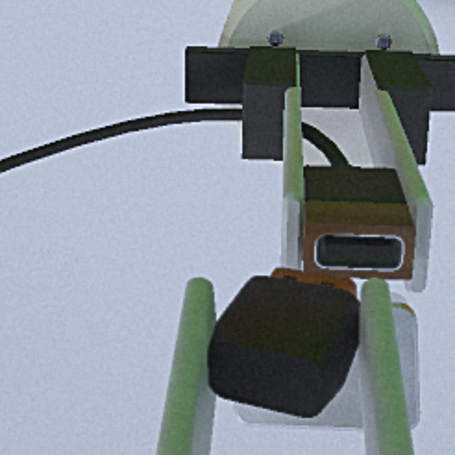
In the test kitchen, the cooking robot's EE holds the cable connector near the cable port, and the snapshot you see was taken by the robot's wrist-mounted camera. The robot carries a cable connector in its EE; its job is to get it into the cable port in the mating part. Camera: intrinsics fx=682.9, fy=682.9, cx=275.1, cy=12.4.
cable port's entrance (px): [359, 252]
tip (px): [314, 288]
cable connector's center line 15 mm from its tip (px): [286, 338]
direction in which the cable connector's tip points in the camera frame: [0.32, -0.10, 0.94]
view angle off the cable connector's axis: 31.6°
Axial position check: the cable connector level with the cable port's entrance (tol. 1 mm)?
no
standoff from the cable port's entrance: 8 mm
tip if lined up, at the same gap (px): [364, 280]
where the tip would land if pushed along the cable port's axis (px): [312, 259]
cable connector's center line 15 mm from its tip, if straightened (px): [317, 354]
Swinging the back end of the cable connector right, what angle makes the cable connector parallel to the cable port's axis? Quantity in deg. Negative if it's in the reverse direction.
16.5
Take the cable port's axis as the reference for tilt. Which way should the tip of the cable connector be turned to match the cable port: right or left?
Left
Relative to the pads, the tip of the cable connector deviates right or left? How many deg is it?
16.8° right
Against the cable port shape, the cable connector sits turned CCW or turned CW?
CCW
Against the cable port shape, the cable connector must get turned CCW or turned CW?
CW
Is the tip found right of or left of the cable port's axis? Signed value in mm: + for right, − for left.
-8
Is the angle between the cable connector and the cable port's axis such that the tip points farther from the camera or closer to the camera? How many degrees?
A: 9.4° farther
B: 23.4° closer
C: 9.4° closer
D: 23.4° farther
A
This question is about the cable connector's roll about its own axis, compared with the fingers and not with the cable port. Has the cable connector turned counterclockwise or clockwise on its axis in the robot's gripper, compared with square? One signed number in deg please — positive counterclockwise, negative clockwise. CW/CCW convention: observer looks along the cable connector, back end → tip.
-1.0
